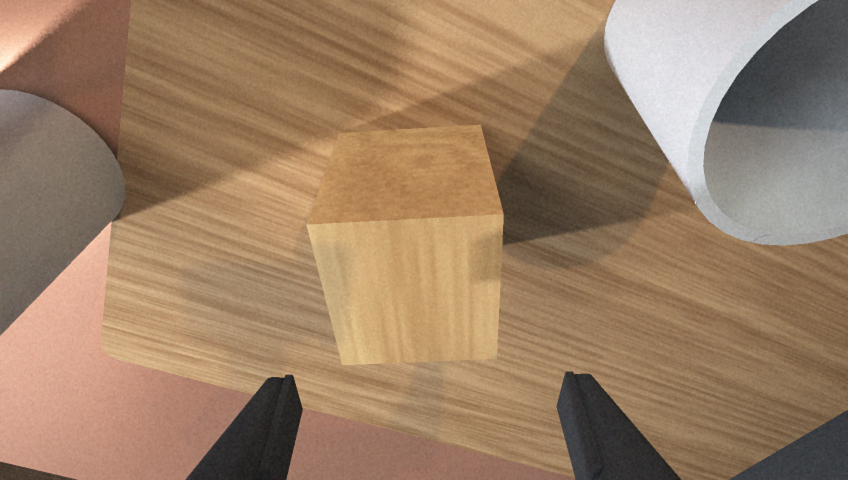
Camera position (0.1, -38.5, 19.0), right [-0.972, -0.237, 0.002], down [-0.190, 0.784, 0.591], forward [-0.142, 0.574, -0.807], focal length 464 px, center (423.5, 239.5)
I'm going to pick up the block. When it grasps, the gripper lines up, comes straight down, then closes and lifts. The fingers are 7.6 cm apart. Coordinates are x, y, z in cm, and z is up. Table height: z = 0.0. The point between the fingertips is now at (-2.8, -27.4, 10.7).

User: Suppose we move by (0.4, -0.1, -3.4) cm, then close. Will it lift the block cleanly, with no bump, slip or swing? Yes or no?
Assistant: No

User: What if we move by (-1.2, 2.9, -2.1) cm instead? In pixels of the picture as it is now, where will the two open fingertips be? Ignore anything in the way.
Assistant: (338, 395) and (546, 392)

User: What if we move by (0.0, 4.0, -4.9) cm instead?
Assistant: (315, 349) and (494, 347)
